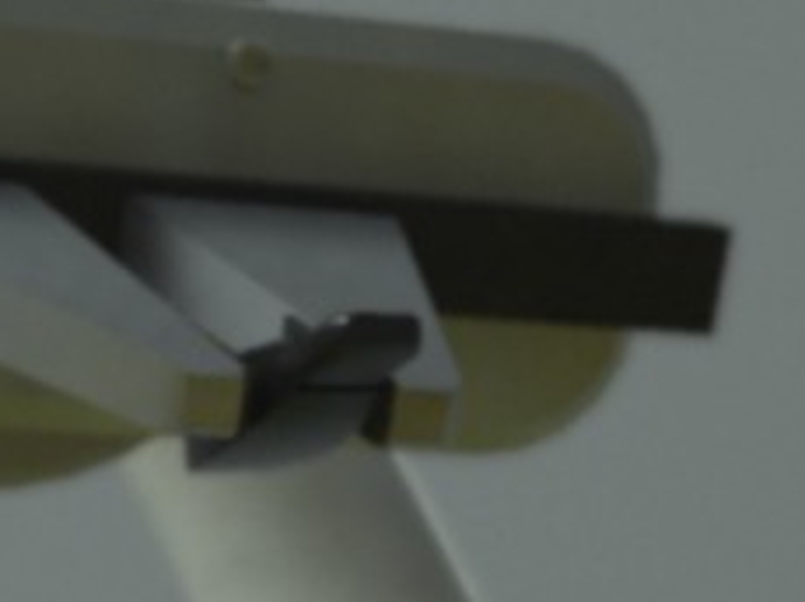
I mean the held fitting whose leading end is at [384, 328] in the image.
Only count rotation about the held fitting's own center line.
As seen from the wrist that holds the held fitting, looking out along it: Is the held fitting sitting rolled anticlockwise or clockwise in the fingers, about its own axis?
clockwise

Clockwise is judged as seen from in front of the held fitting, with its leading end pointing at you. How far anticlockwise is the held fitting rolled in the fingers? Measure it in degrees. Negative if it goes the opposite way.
+4.0

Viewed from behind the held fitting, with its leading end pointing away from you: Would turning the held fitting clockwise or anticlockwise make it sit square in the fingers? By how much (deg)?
4.0° anticlockwise

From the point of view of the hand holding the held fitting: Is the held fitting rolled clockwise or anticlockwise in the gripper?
clockwise
